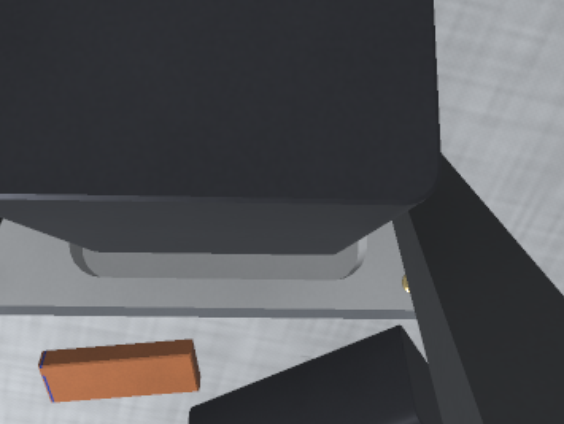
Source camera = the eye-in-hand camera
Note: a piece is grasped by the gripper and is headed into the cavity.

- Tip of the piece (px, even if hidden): (217, 163)
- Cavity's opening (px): (221, 172)

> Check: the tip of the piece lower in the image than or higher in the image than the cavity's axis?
Higher

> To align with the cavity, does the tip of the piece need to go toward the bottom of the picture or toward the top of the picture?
Down
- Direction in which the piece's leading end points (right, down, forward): [-0.03, 0.28, 0.96]

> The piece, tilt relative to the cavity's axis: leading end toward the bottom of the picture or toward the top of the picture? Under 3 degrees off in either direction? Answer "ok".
ok
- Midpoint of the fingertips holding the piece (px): (212, 98)

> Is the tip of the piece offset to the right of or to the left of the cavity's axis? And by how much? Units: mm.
0.8 mm left
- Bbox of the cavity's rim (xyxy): [66, 71, 367, 280]
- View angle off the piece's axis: 10 degrees
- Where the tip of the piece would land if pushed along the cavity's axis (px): (217, 164)
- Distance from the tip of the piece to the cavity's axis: 2.1 mm
